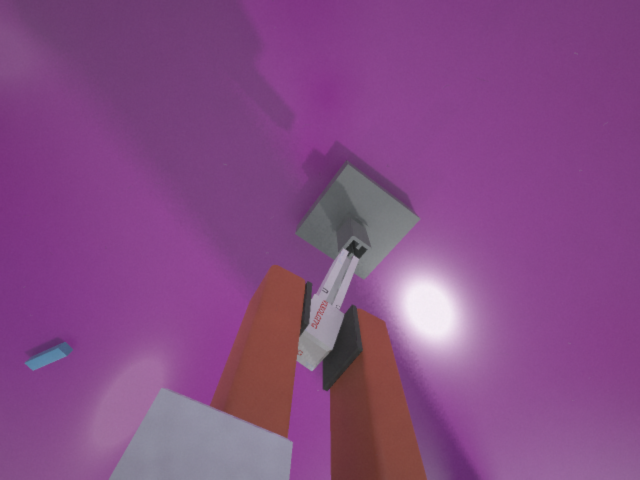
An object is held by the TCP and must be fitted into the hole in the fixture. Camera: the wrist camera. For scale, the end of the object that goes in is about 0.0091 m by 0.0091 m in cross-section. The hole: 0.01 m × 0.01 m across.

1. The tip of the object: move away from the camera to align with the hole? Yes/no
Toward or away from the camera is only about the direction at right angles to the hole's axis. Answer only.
Yes
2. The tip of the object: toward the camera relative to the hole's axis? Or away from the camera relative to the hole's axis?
Toward
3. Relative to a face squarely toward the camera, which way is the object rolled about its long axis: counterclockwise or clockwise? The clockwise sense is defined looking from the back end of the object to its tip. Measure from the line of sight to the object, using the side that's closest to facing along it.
Clockwise
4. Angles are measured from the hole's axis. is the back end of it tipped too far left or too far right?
left
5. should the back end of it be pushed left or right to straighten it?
right
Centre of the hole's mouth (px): (354, 251)
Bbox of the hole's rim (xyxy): [342, 240, 367, 261]
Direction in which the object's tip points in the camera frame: [0.30, -0.39, 0.87]
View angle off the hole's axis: 26°
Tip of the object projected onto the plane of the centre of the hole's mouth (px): (343, 241)
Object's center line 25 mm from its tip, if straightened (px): (349, 288)
